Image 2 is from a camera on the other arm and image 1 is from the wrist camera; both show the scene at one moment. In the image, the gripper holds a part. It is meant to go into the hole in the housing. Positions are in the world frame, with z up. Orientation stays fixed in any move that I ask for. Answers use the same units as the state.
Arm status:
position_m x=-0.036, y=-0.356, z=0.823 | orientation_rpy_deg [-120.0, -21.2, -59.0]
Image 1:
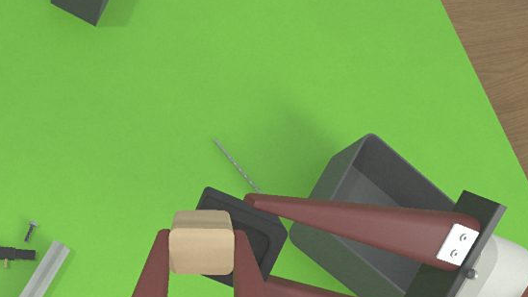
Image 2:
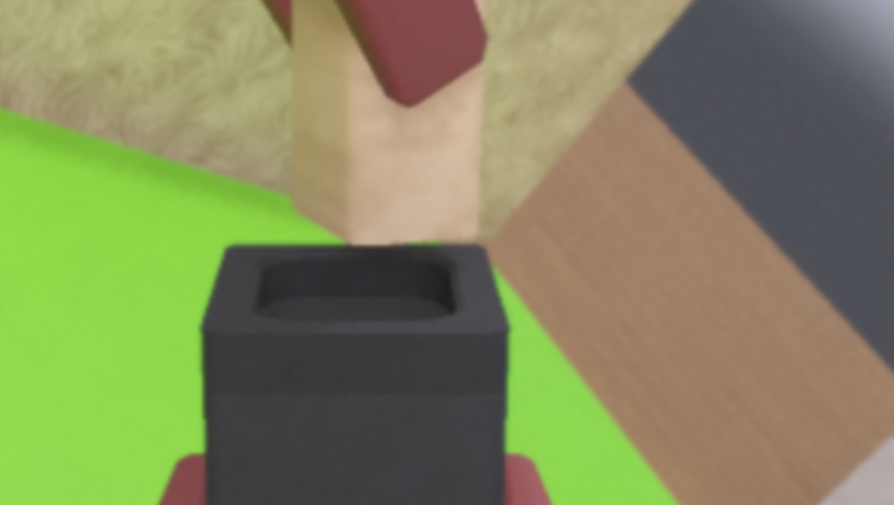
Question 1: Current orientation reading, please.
[-120.0, -21.2, -59.0]
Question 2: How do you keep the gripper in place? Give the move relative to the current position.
x=0.000, y=0.000, z=0.000
